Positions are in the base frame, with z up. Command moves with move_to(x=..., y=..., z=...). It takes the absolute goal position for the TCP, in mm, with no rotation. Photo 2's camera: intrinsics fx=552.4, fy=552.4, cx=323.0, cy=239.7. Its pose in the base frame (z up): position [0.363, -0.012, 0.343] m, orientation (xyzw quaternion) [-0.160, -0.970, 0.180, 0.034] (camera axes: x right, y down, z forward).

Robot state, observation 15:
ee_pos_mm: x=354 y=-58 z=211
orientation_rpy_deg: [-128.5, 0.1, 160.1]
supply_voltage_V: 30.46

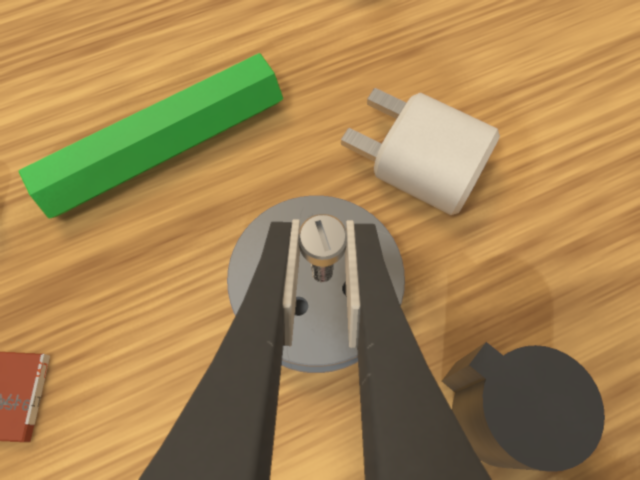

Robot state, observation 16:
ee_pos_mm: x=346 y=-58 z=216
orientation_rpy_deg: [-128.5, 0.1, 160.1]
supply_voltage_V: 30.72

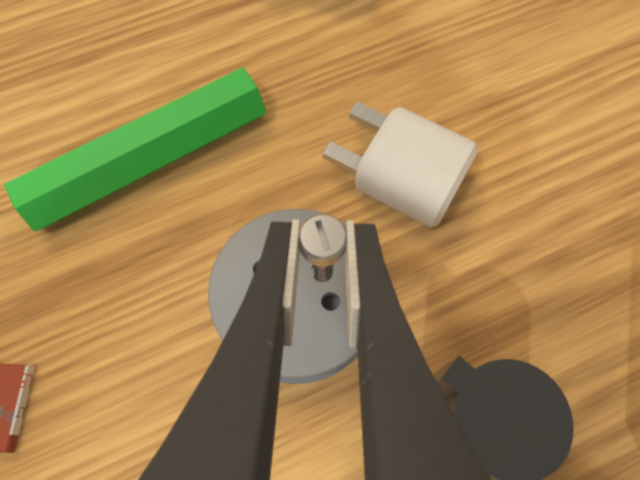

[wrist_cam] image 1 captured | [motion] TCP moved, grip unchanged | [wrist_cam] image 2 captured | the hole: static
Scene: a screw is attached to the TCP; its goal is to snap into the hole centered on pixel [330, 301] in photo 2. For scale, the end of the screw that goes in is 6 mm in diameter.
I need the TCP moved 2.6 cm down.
move_to(x=346, y=-58, z=190)
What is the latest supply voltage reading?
30.72 V
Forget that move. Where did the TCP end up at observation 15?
x=354 y=-58 z=211
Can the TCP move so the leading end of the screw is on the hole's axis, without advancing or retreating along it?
move_to(x=342, y=-60, z=216)
